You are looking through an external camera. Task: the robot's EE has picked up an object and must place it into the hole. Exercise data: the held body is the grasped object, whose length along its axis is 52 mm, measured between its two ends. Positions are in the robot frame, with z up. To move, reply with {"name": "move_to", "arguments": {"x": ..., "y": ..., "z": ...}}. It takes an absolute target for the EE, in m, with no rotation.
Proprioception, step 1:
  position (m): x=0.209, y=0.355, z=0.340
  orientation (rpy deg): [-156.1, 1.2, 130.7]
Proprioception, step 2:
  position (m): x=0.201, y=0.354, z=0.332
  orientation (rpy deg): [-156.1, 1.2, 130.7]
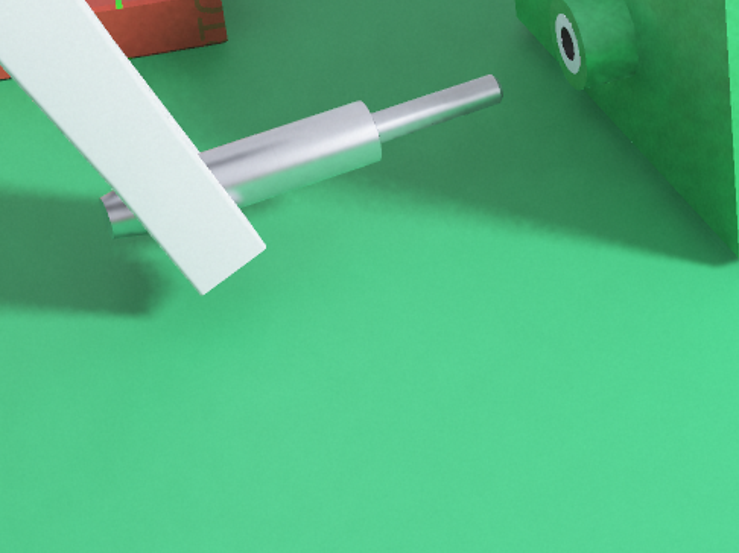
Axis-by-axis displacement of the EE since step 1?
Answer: x=-0.008, y=-0.001, z=-0.008
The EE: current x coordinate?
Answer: 0.201 m
